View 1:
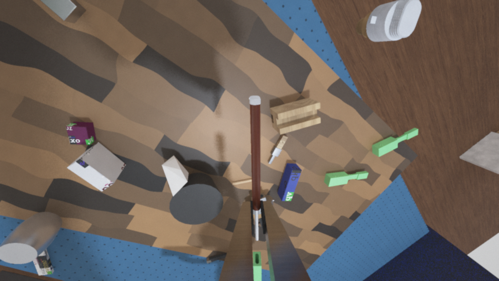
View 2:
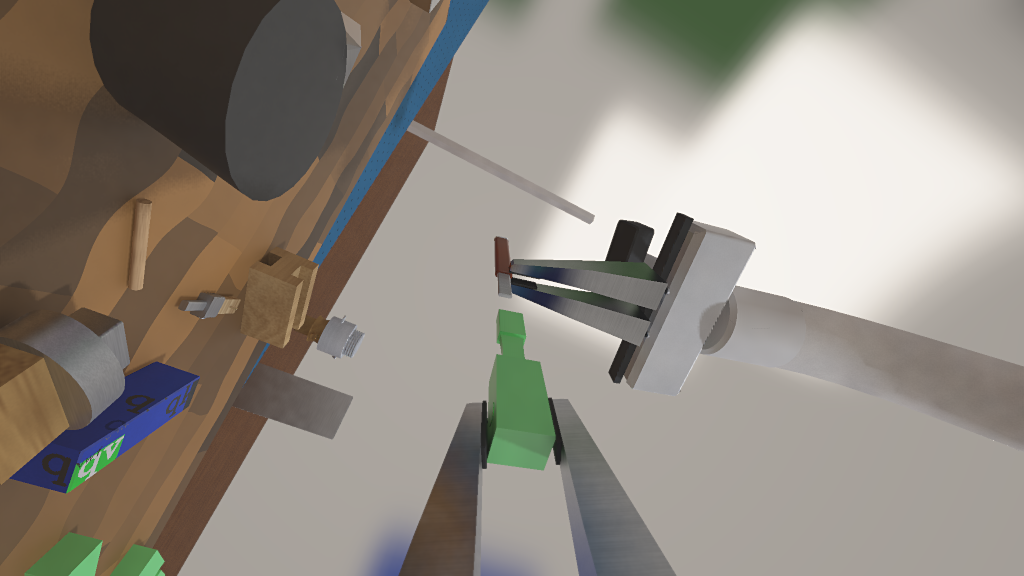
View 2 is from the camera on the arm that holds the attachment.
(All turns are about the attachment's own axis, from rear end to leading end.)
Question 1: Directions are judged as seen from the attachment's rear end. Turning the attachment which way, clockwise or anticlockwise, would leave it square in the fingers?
Anticlockwise
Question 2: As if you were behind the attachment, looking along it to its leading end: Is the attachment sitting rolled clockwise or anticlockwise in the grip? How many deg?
14.6 deg clockwise
